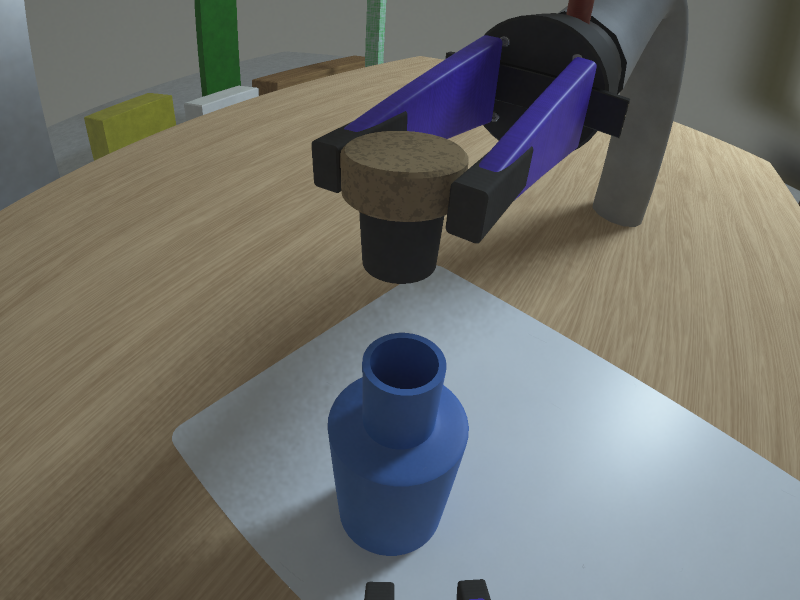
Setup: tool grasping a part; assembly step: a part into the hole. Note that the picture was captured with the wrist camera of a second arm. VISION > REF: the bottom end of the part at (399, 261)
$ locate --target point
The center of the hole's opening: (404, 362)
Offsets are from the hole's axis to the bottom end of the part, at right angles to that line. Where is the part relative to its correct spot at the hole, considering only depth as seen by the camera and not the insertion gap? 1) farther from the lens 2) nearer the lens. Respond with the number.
1
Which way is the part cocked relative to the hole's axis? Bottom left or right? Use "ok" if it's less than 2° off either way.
ok
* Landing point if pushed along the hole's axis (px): (393, 357)
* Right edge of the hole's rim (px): (438, 364)
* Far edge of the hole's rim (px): (406, 337)
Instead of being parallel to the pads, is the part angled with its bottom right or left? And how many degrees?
Right, 2.0°
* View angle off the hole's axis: 42.1°
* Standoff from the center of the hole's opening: 38.9 mm
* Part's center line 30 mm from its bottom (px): (404, 159)
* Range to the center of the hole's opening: 14.8 cm
